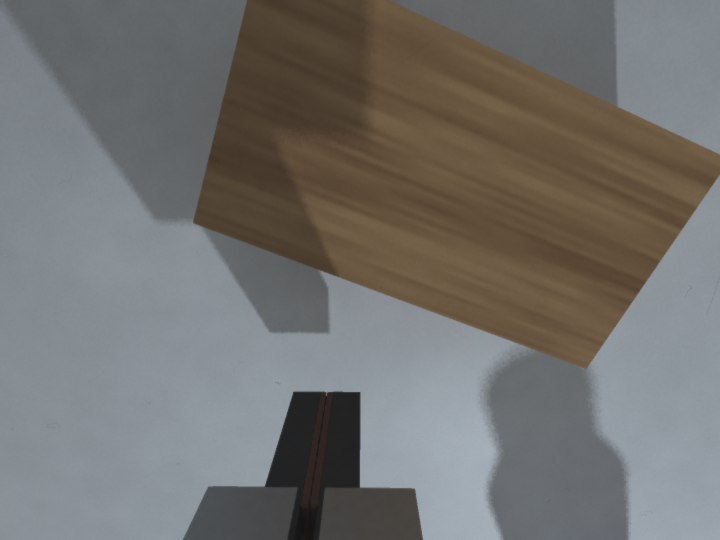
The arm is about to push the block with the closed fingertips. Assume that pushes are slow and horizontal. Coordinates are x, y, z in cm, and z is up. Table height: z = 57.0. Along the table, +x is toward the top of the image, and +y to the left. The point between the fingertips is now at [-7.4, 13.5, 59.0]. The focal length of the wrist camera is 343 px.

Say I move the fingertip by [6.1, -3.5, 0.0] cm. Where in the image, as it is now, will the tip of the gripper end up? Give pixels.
[468, 201]

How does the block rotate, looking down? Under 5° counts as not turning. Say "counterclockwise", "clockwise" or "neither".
counterclockwise

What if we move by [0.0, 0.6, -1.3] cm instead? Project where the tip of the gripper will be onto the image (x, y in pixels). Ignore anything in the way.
[313, 384]

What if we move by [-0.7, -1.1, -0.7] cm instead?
[365, 417]
